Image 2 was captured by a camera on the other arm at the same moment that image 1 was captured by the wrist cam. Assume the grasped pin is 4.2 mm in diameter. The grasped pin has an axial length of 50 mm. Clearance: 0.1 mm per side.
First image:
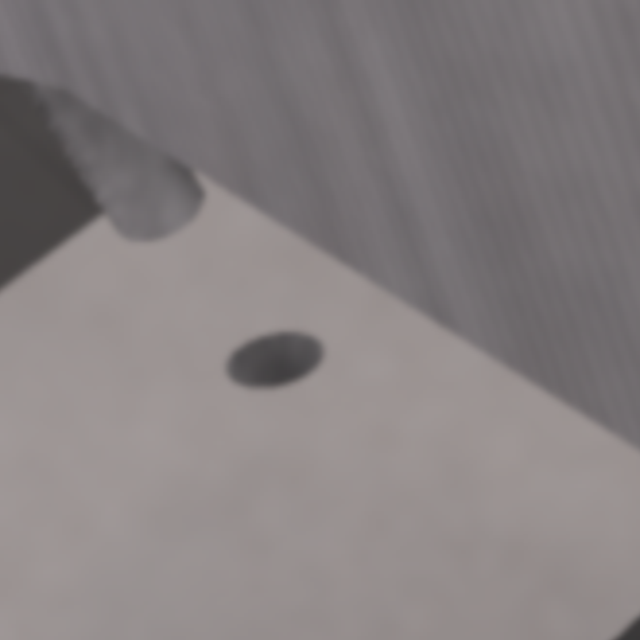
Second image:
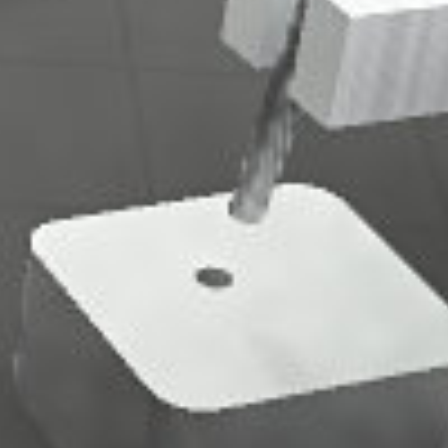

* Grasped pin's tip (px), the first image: [159, 208]
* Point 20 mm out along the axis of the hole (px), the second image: [242, 115]
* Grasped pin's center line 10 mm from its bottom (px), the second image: [271, 139]
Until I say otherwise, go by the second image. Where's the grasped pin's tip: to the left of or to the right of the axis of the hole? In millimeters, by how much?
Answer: 2.3 mm right
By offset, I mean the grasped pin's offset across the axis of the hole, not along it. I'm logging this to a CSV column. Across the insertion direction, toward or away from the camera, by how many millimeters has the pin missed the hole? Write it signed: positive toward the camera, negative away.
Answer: 2.5
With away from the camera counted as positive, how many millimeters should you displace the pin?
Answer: 2.5 mm
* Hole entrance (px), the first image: [274, 359]
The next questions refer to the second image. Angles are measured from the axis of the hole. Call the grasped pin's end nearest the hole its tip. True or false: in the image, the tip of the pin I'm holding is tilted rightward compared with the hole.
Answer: False
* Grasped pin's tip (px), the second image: [246, 211]
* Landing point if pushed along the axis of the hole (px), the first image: [233, 402]
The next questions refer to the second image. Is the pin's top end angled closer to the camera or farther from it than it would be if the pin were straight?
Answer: It's angled closer to the camera.
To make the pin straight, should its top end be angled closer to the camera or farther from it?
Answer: It should be angled farther from the camera.
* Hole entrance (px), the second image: [214, 278]
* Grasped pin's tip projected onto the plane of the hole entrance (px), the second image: [231, 292]
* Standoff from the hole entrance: 10.2 mm
